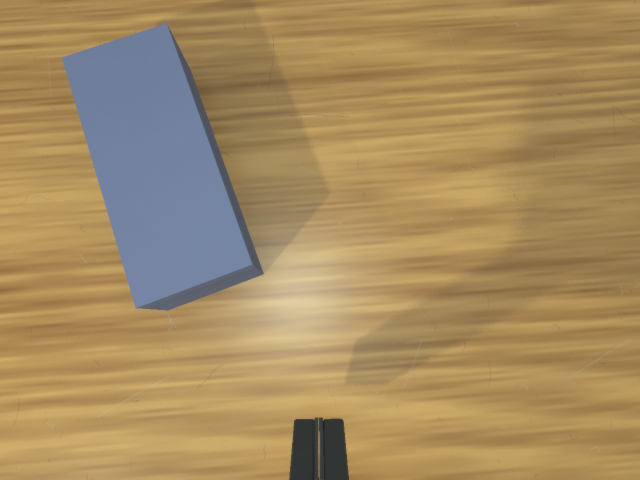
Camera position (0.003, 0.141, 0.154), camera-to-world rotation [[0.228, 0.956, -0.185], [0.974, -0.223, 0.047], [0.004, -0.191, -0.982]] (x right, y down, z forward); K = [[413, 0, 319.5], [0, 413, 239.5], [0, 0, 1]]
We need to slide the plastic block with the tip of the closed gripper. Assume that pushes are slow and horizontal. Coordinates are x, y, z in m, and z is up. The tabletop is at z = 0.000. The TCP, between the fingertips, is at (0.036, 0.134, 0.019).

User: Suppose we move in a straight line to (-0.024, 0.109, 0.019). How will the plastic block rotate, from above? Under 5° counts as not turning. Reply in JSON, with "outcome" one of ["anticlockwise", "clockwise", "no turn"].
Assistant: {"outcome": "no turn"}

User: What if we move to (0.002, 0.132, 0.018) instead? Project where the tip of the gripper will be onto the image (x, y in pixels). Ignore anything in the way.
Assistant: (288, 323)
